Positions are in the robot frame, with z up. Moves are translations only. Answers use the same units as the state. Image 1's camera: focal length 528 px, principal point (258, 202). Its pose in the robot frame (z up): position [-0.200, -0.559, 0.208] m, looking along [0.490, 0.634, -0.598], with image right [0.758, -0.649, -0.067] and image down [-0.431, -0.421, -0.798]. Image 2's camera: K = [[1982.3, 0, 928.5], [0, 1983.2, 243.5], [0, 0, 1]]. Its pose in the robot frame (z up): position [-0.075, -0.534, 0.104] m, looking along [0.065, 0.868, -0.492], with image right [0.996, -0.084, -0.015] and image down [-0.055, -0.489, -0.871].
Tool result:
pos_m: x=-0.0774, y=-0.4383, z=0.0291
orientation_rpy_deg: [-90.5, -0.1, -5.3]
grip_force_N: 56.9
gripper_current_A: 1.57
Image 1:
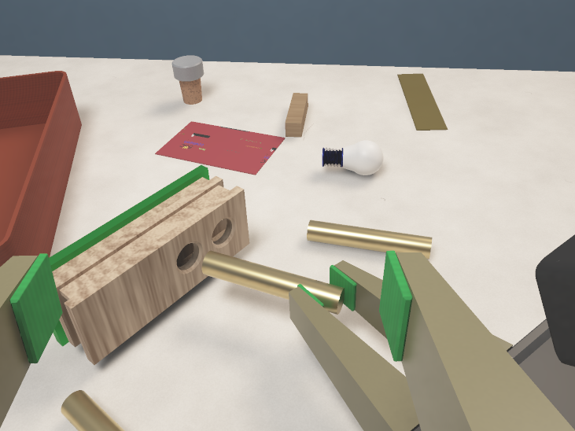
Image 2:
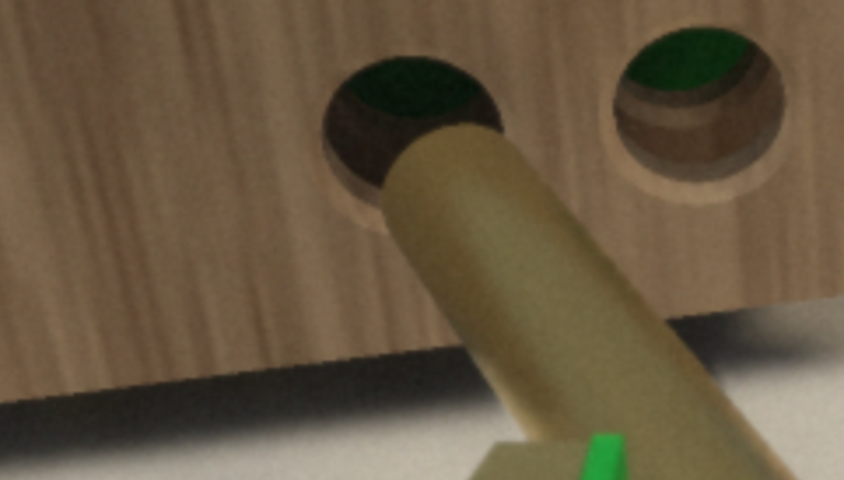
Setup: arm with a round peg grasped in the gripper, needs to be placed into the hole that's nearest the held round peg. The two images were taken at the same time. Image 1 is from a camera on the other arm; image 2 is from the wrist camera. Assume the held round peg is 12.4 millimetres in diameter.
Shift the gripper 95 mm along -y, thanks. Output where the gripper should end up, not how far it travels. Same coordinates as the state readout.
x=-0.0774, y=-0.5333, z=0.0291
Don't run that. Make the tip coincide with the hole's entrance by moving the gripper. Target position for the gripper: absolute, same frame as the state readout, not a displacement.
x=-0.0821, y=-0.4292, z=0.0294
